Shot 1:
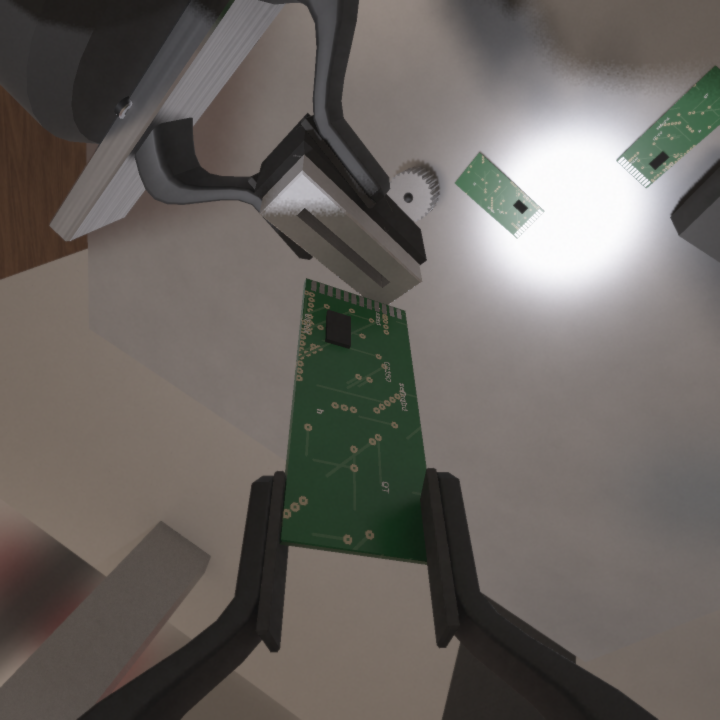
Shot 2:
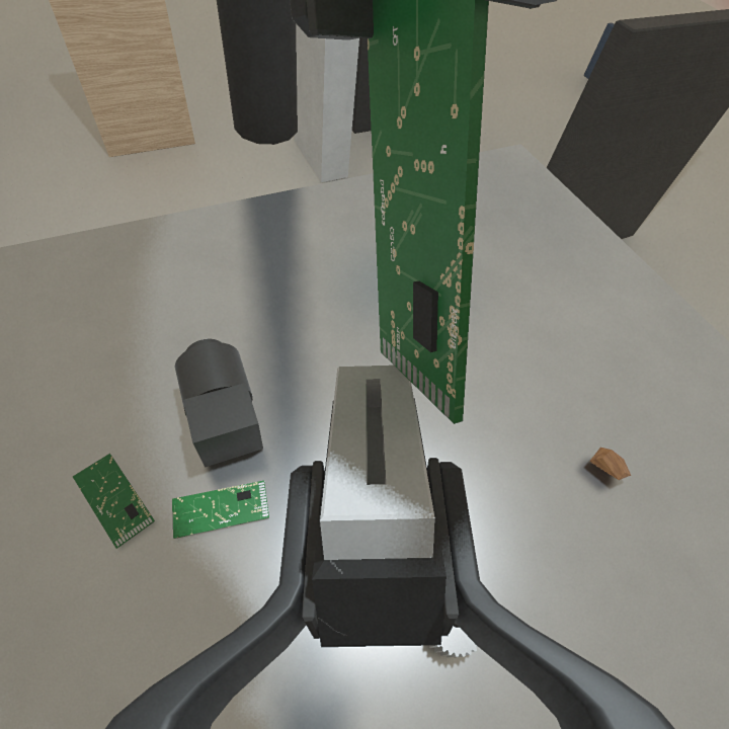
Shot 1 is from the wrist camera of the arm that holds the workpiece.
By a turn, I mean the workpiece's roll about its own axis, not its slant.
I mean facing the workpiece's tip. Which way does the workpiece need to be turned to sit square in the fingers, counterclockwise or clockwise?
clockwise
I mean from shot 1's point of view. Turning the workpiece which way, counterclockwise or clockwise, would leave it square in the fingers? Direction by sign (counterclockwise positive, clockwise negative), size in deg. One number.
23.8
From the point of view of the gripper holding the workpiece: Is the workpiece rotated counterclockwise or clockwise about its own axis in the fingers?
clockwise
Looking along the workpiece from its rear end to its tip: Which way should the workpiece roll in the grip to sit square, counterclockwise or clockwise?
counterclockwise
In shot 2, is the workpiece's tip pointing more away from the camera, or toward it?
away
